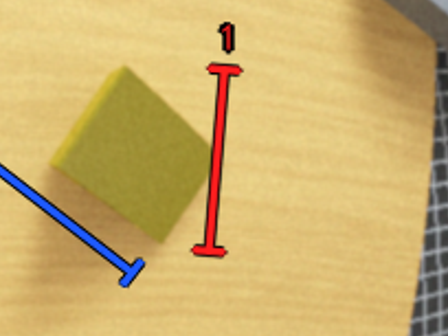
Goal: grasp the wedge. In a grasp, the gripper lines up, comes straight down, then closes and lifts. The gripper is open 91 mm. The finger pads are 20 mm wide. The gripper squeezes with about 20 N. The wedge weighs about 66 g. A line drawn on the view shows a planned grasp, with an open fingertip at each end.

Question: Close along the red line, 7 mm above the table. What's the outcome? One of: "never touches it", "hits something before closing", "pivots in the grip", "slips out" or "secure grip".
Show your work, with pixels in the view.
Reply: Open fingertips: (209, 251) and (224, 69)
Way in: clear.
The fingers overlap it by 3 mm from their tips.
They meet a corner or a slope.
That's too steep for friction to hold.
Answer: slips out
